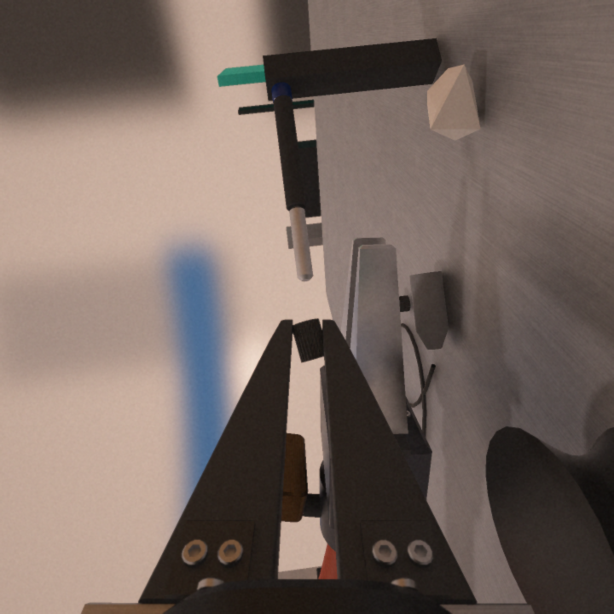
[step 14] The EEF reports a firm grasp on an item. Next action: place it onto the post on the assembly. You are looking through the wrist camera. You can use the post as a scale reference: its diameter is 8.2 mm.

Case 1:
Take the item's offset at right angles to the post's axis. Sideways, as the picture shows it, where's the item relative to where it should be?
Too far left

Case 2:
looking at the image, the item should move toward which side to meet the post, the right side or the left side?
the right side

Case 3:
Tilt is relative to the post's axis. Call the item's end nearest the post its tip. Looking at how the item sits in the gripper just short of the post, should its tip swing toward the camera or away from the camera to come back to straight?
Its tip should swing 3.8° away from the camera.

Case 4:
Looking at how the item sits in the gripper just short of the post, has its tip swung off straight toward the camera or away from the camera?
Its tip has swung 3.8° toward the camera.

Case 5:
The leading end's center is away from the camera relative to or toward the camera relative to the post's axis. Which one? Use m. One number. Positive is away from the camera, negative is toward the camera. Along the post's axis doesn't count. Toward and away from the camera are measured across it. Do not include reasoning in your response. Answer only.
-0.0018
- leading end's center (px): [305, 322]
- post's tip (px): [305, 280]
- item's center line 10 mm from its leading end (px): [310, 342]
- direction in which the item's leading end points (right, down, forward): [-0.27, -0.95, 0.16]

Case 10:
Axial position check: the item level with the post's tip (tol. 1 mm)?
no
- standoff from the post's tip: 0.0219 m
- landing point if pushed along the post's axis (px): [299, 279]
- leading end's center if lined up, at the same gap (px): [311, 322]
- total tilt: 9.5°
